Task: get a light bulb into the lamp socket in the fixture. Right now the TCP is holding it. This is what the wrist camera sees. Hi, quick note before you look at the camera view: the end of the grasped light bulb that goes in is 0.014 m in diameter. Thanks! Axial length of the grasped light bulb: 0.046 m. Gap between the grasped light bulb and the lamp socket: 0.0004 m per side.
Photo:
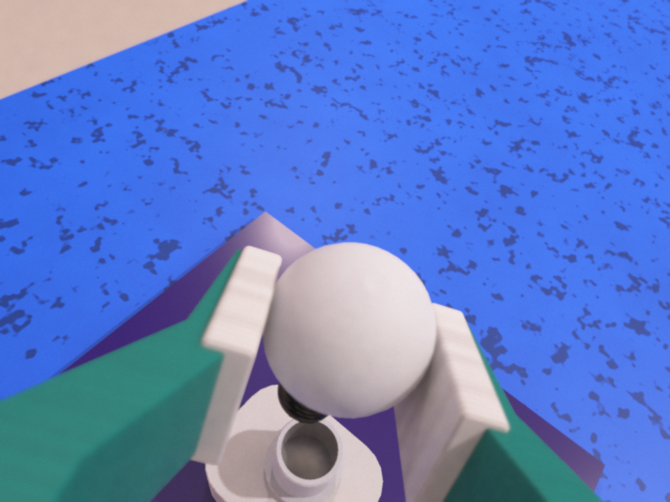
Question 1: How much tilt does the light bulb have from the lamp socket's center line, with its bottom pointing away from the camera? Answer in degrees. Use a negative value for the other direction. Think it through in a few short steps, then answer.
If it were straight, the light bulb would be seen about 21° from end-on
It's seen about 24° from end-on
Its back end leans 24 - 21 = 3° away from the camera, so its bottom points towards the camera
Answer: -3
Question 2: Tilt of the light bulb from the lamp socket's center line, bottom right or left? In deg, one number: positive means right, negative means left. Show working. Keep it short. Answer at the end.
Bottom at (306, 393)
30 mm back along its center line: (346, 332)
If it were straight, that would be at (324, 332)
The difference has a component of 20.1 px right
At about 5.73 px/mm, that's 20.1 / 5.73 = 3.5 mm
Its back end leans asin(3.5 / 30) = 7° that way, so its bottom points left
Answer: -7
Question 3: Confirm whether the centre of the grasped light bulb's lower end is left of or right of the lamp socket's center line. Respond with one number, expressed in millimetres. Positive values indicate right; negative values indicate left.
-5.0
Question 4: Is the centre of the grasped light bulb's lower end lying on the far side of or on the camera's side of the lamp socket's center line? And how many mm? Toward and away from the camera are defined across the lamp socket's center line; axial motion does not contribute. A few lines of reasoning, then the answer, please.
Bottom at (306, 393), lamp socket at (309, 449)
Gap along the axis ≈ 26.7 mm
Pushed straight in, it lands at (296, 428)
Its miss has a component of 14.5 px away from the camera
Scale that way ≈ 3.92 px/mm
Offset = 14.5 / 3.92 = 3.7 mm
Answer: Far side, 3.7 mm
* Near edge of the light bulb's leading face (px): (296, 421)
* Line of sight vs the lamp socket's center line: 15°
